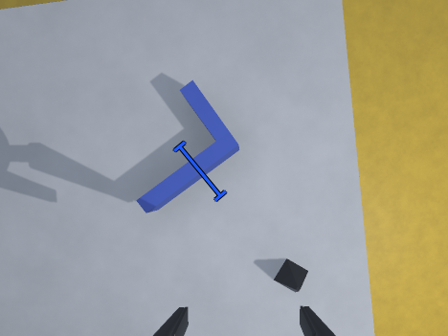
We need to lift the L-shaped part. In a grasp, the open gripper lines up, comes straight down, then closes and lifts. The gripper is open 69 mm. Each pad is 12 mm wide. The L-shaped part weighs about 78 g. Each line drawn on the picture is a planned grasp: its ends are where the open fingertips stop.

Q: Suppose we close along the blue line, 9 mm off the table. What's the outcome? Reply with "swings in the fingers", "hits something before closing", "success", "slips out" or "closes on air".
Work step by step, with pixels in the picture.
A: Open fingertips: (179, 146) and (220, 195)
Way in: clear.
The fingers overlap it by 22 mm from their tips.
Width at the pads: 15 mm
Once gripped, the pads press on it head-on.
Weight: about 78 g
Center of mass: (196, 154), 15 mm horizontally from the middle of where it's gripped
The pads can hold that.
Answer: success
